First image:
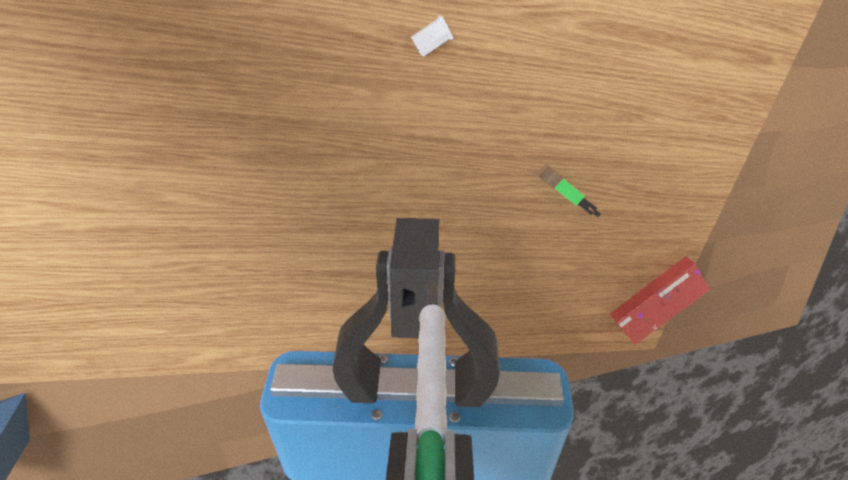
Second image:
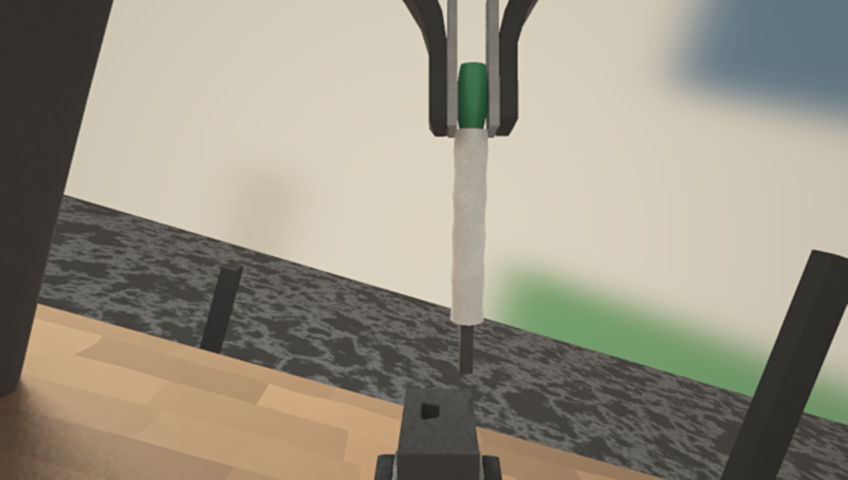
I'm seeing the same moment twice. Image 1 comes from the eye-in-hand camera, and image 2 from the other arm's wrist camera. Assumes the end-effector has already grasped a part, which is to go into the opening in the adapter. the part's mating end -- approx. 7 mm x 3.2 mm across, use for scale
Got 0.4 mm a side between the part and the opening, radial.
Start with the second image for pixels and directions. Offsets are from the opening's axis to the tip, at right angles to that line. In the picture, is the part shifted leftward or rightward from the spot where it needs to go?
It's shifted rightward.
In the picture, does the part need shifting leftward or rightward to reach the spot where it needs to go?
It needs shifting leftward.
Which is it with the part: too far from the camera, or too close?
Too far from the camera, 8 mm.
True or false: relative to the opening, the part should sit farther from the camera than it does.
False
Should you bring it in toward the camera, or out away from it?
In toward the camera
